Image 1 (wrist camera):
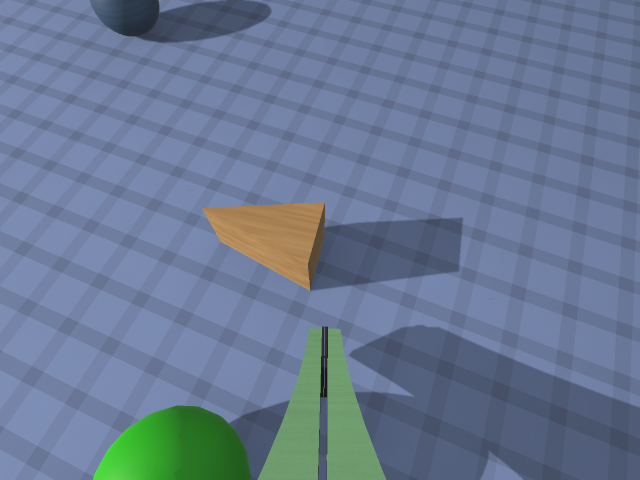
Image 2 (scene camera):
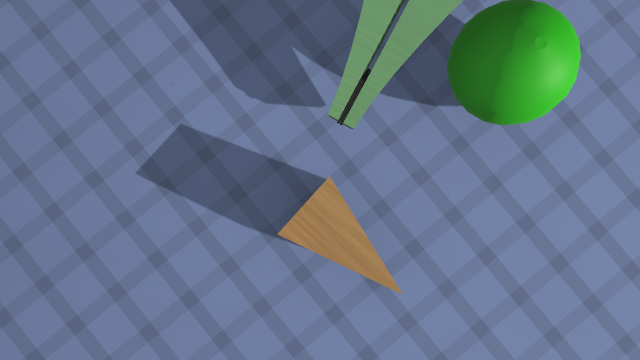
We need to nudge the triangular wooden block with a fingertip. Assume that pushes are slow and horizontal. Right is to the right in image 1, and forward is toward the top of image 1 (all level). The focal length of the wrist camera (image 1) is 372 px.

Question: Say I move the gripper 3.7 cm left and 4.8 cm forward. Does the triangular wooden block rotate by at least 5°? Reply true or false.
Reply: true

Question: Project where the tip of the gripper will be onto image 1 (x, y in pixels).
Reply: (246, 239)

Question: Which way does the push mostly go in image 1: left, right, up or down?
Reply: up

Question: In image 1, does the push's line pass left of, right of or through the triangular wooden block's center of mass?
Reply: Left of it
